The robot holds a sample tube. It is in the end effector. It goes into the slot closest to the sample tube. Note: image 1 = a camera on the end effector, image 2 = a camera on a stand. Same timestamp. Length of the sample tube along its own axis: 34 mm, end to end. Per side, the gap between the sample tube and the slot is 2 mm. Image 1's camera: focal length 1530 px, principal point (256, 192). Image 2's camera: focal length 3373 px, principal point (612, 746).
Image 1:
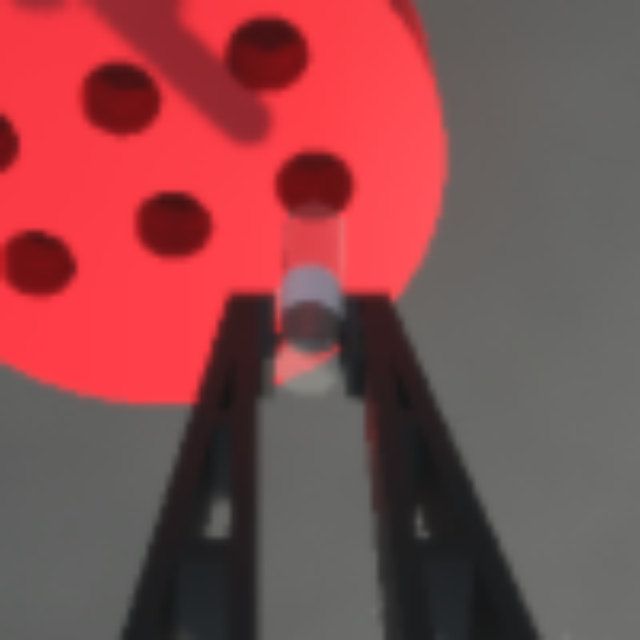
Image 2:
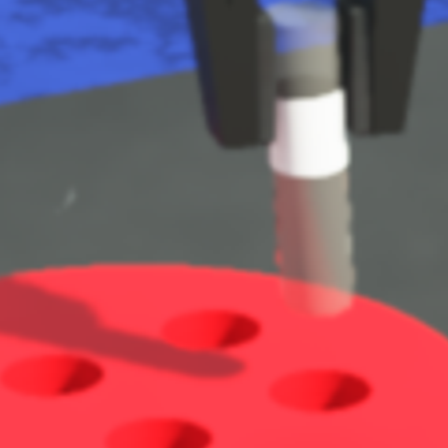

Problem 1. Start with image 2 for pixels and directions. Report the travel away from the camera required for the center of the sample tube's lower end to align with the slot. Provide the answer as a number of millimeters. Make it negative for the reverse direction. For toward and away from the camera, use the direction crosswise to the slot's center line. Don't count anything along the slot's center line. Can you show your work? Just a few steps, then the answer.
Image 2: tip at (318, 303), slot at (320, 390)
Image 1: tip at (314, 225), slot at (314, 186)
Let g be the gap along the axis, d the offset away from image 2's camera, and s the offset to the right in image 2
s ≈ 0.0 mm
In image 2 it looks 9.9 mm out along the axis: 0.91 g + 0.41 d = 9.9
In image 1 it looks 5.6 mm out along the axis: 0.49 g - 0.82 d + 0.29 s = 5.6
Solving: g = 11.0 mm, d = -0.3 mm
Final answer: +0.3
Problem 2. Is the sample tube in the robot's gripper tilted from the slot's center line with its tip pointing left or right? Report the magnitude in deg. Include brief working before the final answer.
Tip at (318, 303)
30 mm back along its center line: (301, 51)
If it were straight, that would be at (312, 50)
The difference has a component of 10.6 px left
At about 9.12 px/mm, that's 10.6 / 9.12 = 1.2 mm
Its rear end leans asin(1.2 / 30) = 2° that way, so its tip points right
Final answer: 2° right
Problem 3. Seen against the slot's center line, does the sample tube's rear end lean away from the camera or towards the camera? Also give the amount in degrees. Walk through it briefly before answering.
Tip at (318, 303)
30 mm back along its center line: (301, 51)
If it were straight, that would be at (312, 50)
The difference has a component of 1.1 px towards the camera
At about 2.97 px/mm, that's 1.1 / 2.97 = 0.4 mm
Its rear end leans asin(0.4 / 30) = 1° that way, so its tip points away from the camera
Final answer: 1° towards
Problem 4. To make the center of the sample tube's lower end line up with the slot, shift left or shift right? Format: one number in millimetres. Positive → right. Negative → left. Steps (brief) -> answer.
Tip at (318, 303), slot at (320, 390)
Gap along the axis ≈ 11.0 mm
Pushed straight in, it lands at (320, 391)
Its miss has a component of 0.4 px left
Scale that way ≈ 8.63 px/mm
Offset = 0.4 / 8.63 = 0.0 mm
Final answer: 0.0
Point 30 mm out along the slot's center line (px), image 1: (317, 296)
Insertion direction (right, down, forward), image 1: [0.02, -0.49, 0.87]
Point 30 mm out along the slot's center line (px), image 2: (314, 144)
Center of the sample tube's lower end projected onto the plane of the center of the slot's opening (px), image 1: (313, 187)
